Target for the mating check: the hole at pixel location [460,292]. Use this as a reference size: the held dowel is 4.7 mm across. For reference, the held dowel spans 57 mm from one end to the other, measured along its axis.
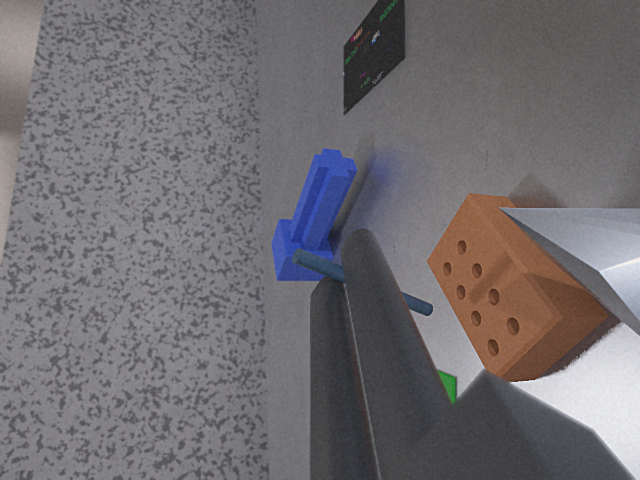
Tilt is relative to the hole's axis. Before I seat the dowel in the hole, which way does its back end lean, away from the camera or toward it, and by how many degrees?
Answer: Toward the camera, by 13 degrees.
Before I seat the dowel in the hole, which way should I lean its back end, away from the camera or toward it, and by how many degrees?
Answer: Away from the camera, by 13 degrees.
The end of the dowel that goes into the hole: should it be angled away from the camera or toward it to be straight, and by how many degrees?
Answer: Toward the camera, 13°
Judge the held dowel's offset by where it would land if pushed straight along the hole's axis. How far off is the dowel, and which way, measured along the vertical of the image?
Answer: 6.1 mm toward the bottom
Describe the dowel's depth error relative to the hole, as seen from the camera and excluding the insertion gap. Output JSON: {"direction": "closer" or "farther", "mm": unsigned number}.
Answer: {"direction": "farther", "mm": 1.8}
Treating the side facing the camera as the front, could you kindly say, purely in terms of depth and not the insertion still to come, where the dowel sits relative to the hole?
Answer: Behind it
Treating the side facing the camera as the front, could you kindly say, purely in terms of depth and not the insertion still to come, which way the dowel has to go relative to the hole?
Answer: Toward the front
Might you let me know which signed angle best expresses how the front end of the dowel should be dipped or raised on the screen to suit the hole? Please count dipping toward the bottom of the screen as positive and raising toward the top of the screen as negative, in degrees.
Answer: -17°
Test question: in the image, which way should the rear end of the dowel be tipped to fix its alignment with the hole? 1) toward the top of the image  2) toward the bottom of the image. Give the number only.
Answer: 2
